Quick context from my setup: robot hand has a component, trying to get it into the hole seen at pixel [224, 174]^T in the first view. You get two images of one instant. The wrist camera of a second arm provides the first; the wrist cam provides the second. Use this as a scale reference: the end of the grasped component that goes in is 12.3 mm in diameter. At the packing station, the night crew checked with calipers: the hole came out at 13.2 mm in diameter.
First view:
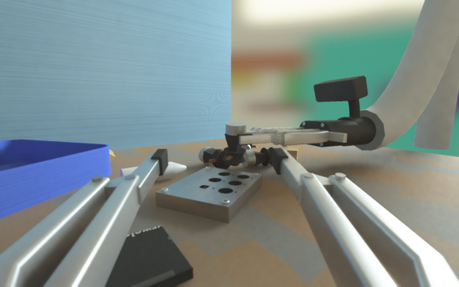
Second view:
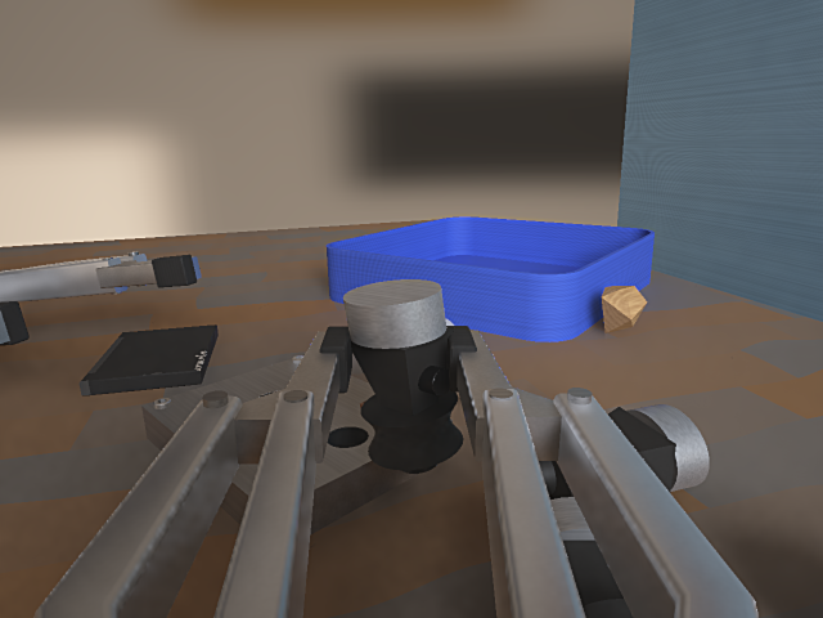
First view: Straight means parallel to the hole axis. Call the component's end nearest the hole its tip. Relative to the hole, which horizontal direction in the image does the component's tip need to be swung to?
Right
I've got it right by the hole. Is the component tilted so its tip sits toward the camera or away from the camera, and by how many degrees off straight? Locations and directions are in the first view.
Tip away from the camera, 6°
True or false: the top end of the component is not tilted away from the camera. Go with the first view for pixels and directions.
True
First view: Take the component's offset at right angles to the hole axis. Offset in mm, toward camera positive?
-29 mm
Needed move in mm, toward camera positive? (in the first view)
29 mm
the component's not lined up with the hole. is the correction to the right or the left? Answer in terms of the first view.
to the left
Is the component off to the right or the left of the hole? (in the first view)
It's off to the right.
